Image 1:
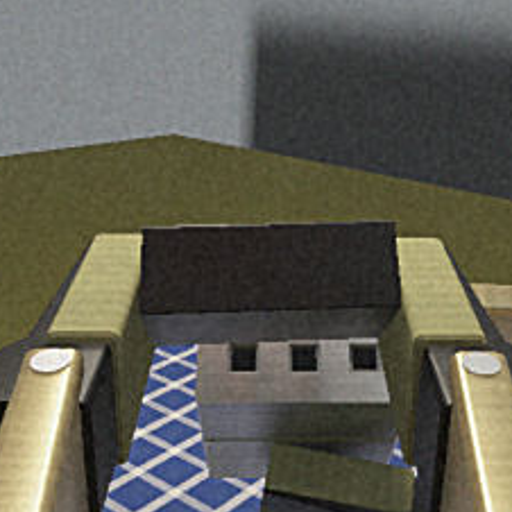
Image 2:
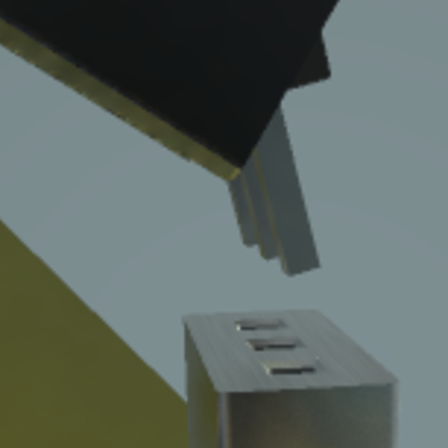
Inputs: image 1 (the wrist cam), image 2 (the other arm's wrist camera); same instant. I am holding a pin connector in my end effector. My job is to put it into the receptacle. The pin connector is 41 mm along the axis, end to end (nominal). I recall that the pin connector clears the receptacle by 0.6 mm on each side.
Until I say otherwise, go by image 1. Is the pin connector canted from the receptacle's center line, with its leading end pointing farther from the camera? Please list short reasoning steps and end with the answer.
If it were straight, the pin connector would be seen about 27° from end-on
It's seen about 13° from end-on
Its rear end leans 27 - 13 = 14° closer to the camera, so its leading end points farther from the camera
Final answer: Yes

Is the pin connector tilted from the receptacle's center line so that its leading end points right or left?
Left

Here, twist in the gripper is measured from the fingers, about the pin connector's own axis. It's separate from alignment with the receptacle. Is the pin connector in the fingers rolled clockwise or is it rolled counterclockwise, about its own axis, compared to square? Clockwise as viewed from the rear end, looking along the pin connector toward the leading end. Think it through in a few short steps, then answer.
Across its leading end, its midline runs from x=189, y=331 to x=335, y=326
Square in the fingers, that would run from x=189, y=327 to x=335, y=329
So it's rolled about 3° counterclockwise
Final answer: Counterclockwise

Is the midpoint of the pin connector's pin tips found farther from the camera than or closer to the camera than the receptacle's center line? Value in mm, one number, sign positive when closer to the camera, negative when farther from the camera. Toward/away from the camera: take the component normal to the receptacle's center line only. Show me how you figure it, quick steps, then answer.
Image 1: leading end at x=262, y=328, receptacle at x=304, y=357
Image 2: leading end at x=278, y=254, receptacle at x=275, y=343
Let g be the gap along the axis, d the offset away from image 1's camera, and s the offset to the right in image 1
s ≈ -8.3 mm
In image 1 it looks 4.6 mm out along the axis: 0.42 g + 0.91 d + 0.06 s = 4.6
In image 2 it looks 10.7 mm out along the axis: 0.98 g + 0.02 d - 0.21 s = 10.7
Solving: g = 9.1 mm, d = 1.4 mm
Final answer: -1.4
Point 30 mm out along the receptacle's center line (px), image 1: x=312, y=281
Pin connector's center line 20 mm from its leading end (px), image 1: x=266, y=302
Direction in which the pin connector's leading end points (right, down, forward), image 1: [-0.06, 0.38, 0.92]
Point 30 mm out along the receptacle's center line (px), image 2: x=271, y=67
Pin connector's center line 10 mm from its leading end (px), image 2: x=256, y=171
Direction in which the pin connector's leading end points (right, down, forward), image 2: [0.25, 0.90, 0.36]
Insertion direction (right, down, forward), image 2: [0.01, 0.95, 0.30]
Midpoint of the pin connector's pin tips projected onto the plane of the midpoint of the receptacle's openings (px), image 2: x=279, y=329
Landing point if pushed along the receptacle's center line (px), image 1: x=262, y=349

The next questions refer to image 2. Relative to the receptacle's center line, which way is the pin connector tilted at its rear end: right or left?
Left
